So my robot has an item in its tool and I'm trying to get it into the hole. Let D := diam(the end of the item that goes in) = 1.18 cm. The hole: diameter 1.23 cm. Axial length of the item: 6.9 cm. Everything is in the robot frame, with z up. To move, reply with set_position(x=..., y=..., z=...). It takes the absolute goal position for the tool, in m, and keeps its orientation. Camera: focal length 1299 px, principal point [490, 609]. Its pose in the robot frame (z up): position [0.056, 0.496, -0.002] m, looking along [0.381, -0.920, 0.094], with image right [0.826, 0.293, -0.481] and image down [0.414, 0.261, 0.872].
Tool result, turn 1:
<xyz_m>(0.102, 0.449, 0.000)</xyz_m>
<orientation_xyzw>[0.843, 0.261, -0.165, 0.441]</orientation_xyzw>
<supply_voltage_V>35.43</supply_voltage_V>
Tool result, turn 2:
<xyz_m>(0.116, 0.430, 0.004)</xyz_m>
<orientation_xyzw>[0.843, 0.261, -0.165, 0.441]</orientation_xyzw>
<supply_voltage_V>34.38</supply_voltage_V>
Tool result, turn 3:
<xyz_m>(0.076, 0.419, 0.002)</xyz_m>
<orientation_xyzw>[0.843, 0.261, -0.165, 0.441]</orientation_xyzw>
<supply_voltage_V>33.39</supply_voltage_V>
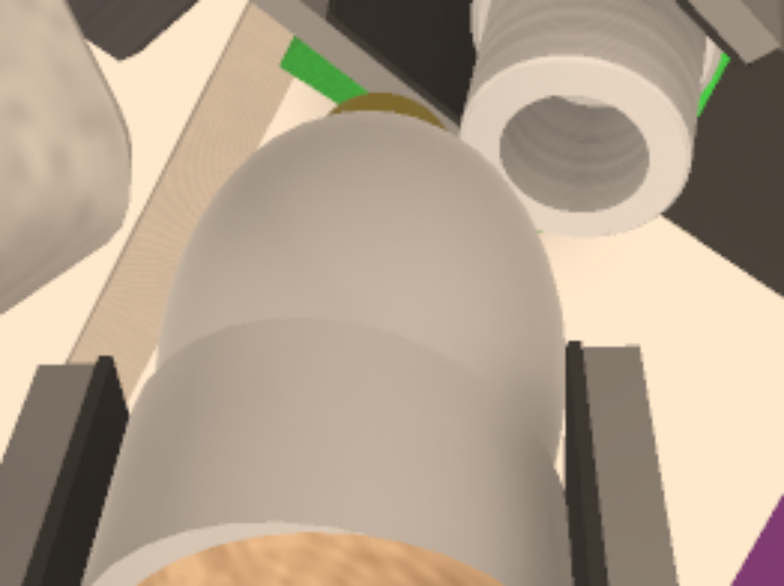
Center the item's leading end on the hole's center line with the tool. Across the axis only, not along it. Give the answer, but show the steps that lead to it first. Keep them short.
Now at (0.076, 0.419, 0.002)
Move by (0.013, 0.006, -0.005)
x: 0.076 + 0.013 = 0.089
y: 0.419 + 0.006 = 0.425
z: 0.002 - 0.005 = -0.003
So: set_position(x=0.089, y=0.425, z=-0.003)

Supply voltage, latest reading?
33.39 V
